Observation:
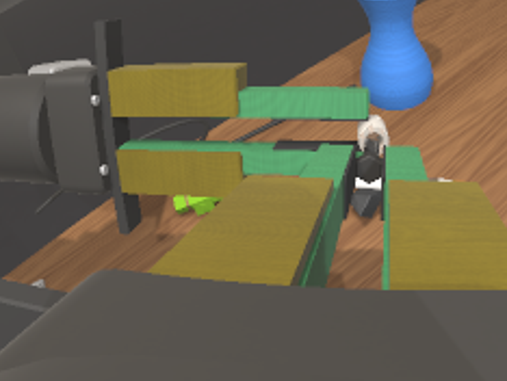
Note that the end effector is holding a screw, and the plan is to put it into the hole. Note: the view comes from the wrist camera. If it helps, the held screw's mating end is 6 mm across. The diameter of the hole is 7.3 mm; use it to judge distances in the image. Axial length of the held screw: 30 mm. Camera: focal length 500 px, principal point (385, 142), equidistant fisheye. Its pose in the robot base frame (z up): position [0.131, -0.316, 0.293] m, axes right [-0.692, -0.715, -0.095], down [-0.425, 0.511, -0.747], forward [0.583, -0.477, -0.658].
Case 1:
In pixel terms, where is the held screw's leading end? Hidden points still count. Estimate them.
(371, 146)
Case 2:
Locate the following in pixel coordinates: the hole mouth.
(374, 141)
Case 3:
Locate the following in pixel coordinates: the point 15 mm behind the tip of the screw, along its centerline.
(370, 157)
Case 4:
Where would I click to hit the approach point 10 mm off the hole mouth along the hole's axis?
(375, 148)
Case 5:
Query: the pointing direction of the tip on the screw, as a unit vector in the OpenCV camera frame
[0.01, -0.28, 0.96]
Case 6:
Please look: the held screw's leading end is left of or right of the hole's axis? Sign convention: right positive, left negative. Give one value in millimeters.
-1.2
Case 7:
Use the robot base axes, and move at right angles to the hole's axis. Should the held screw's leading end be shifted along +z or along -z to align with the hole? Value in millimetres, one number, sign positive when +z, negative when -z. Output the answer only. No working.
0.5
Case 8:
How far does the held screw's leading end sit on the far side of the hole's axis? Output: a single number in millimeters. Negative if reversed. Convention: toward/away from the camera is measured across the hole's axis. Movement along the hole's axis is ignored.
0.5
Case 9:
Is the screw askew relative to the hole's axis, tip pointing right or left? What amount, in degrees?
5° right
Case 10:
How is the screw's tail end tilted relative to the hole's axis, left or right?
Left
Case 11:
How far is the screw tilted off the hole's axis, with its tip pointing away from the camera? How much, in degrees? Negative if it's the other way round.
1
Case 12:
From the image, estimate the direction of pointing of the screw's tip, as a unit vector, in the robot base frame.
[0.67, -0.61, -0.42]
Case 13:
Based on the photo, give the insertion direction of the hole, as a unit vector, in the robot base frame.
[0.73, -0.54, -0.41]
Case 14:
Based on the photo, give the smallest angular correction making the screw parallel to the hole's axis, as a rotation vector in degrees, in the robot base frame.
[1, -2, 5]
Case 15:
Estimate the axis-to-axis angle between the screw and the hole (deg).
5
